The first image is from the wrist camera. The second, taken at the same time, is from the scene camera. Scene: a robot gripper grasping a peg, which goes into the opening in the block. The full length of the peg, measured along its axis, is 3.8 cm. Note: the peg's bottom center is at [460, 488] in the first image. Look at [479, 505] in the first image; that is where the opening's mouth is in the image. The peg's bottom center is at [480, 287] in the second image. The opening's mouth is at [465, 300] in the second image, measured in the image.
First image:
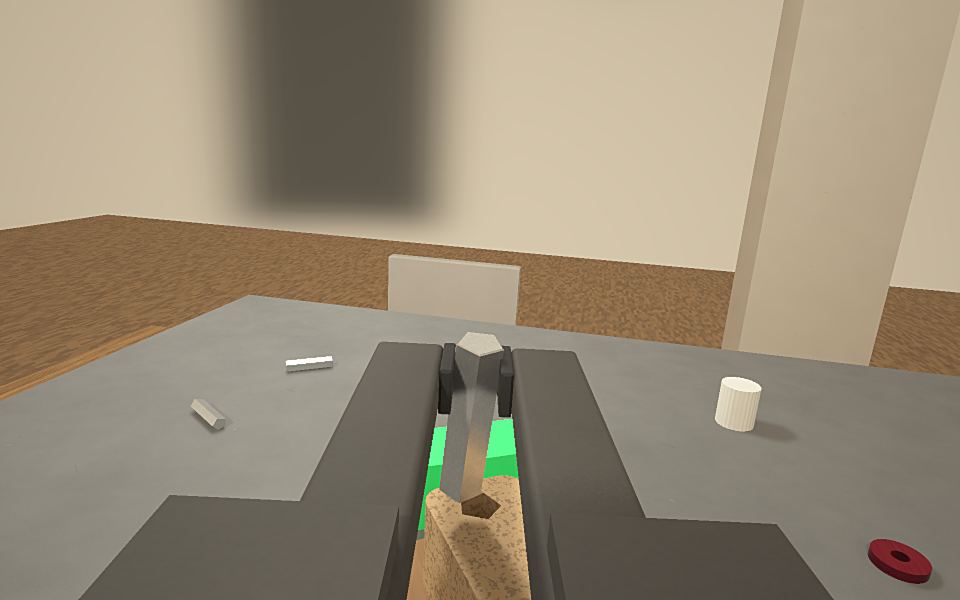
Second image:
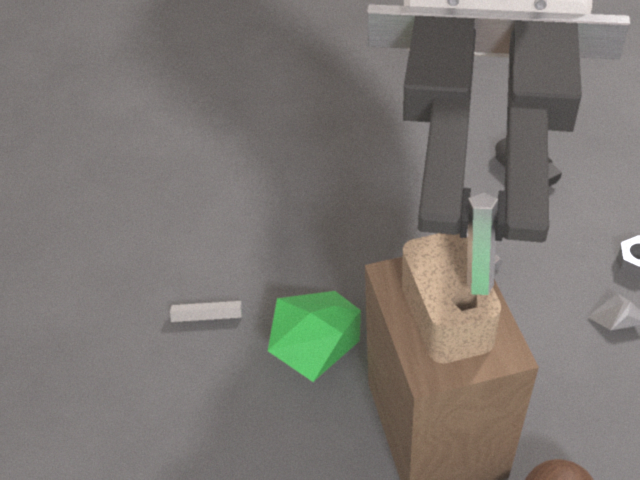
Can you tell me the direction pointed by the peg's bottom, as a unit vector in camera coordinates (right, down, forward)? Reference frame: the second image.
[0.10, 0.78, 0.62]
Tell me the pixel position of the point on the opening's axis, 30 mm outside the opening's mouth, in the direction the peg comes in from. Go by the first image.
[486, 385]
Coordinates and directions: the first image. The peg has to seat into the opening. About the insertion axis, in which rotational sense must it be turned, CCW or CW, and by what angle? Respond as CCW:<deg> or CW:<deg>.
CCW:24
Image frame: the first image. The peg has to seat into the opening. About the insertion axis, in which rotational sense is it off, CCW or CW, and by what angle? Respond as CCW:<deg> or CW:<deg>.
CW:24
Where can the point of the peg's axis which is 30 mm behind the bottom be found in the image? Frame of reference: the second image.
[482, 219]
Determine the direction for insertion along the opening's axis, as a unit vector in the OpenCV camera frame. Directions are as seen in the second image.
[0.06, 0.66, 0.75]
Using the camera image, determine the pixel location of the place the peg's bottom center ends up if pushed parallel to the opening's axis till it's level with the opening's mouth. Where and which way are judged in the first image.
[459, 509]
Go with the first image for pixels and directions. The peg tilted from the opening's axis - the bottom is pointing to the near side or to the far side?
far side
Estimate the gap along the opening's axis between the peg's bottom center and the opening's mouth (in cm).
0.6 cm
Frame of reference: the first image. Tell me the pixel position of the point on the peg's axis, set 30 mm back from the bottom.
[475, 375]
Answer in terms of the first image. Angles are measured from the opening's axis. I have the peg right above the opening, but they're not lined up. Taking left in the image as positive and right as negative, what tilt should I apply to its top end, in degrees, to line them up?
4°
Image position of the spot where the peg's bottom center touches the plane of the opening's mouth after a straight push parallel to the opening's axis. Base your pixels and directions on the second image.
[478, 297]
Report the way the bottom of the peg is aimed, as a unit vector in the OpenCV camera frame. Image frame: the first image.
[-0.12, 0.90, 0.43]
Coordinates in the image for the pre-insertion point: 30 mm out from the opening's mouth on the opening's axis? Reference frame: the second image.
[472, 245]
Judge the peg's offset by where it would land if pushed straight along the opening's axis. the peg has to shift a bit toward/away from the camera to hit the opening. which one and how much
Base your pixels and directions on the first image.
away, 2 mm
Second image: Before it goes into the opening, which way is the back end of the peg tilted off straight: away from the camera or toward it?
The back end is tilted 9° away from the camera.
